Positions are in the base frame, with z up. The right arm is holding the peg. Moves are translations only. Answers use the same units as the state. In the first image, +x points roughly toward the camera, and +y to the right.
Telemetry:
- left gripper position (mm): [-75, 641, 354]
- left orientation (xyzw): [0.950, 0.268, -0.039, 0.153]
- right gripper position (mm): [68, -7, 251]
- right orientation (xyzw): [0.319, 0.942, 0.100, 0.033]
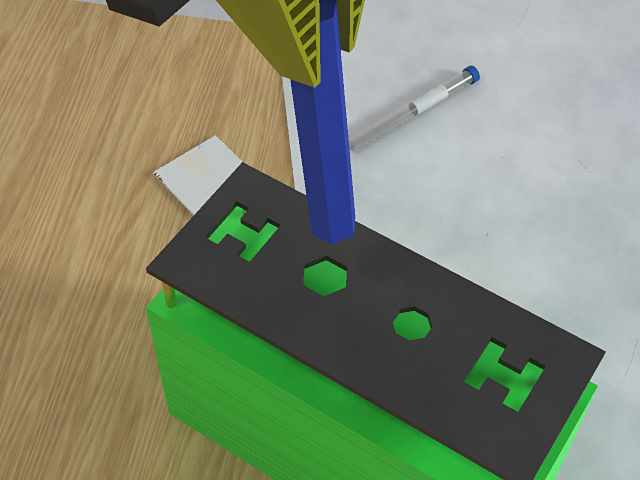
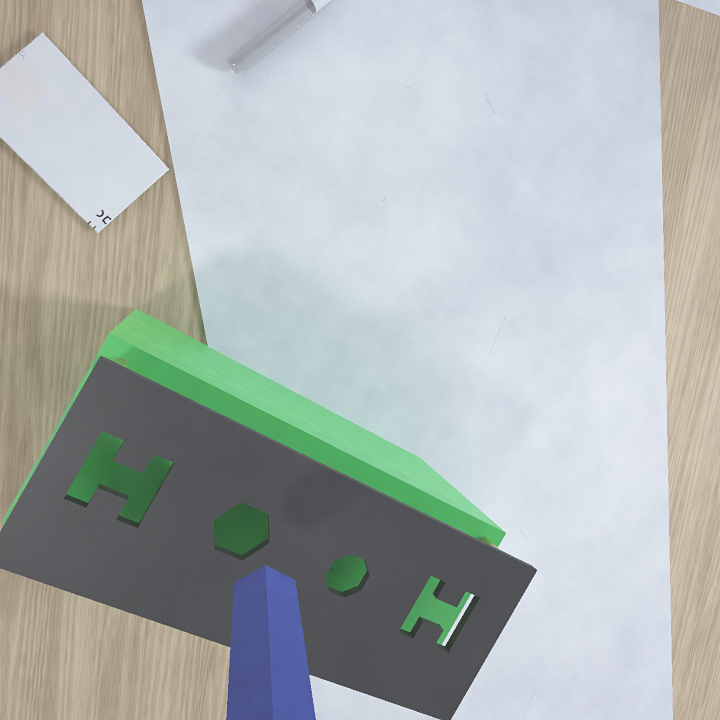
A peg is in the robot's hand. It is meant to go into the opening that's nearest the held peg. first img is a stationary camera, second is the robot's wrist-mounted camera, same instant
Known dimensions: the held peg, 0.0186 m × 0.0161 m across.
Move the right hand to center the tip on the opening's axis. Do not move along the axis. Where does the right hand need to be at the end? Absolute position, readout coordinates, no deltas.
[66, -10, 251]
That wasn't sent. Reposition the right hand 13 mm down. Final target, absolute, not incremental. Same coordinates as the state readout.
[68, -7, 238]
